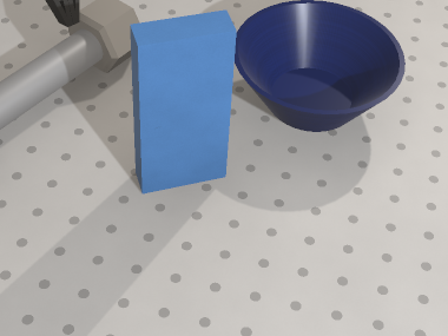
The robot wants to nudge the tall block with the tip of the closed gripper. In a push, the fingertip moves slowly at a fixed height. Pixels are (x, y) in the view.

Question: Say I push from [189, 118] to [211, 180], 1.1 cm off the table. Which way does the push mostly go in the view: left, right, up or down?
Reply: down

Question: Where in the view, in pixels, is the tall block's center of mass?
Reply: [181, 107]

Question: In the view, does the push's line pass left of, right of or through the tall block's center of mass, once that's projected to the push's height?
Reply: Right of it

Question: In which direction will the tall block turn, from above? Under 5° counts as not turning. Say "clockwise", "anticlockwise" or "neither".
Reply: clockwise
